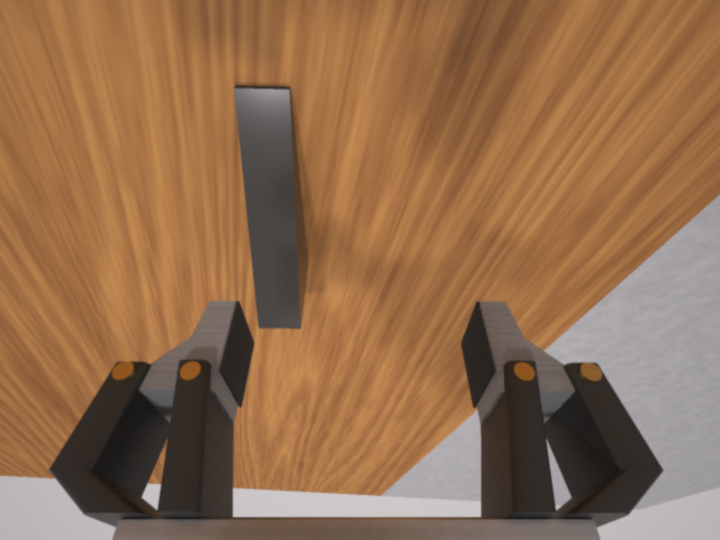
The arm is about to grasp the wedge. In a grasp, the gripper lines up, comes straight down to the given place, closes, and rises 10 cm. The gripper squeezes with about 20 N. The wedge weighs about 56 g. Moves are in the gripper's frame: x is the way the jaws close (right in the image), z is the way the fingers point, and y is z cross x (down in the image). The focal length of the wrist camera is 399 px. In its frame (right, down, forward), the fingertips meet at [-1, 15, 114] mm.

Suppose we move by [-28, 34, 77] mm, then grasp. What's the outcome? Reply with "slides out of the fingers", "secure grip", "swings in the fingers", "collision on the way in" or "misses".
secure grip

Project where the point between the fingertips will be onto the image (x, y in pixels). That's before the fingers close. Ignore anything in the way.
[299, 226]

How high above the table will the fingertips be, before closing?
24 mm

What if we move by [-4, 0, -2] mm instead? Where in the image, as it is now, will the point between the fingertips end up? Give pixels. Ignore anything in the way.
[345, 329]

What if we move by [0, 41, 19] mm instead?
[357, 340]

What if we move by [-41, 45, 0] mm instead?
[247, 391]

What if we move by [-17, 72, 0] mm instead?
[317, 418]

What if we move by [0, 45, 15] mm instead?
[358, 355]

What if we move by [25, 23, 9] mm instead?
[429, 338]

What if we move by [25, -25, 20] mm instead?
[451, 213]
